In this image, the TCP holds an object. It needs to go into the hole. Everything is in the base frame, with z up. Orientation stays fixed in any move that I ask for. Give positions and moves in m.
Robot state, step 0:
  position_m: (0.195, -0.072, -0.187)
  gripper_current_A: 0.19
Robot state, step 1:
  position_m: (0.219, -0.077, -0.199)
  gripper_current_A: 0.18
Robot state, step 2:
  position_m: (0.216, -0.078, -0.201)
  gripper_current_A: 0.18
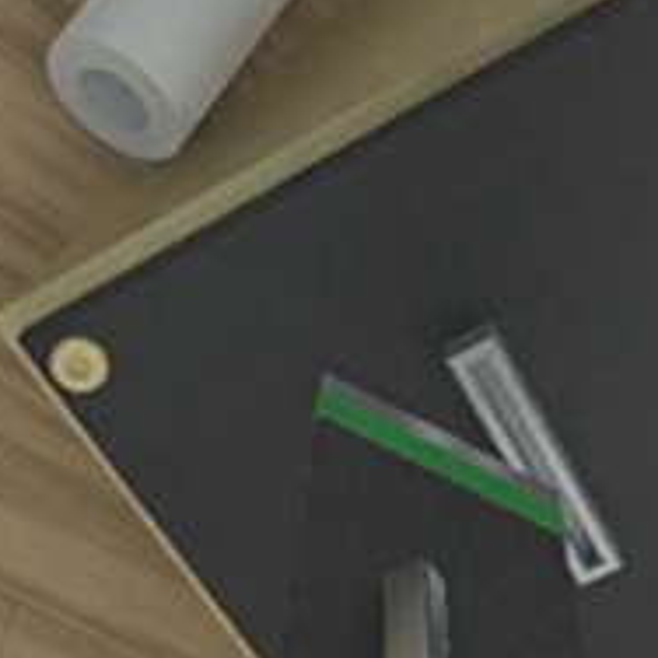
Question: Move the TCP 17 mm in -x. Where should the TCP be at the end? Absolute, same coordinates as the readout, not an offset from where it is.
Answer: (0.199, -0.078, -0.201)
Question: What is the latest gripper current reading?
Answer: 0.18 A
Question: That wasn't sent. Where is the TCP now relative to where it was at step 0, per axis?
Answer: (0.021, -0.006, -0.014)
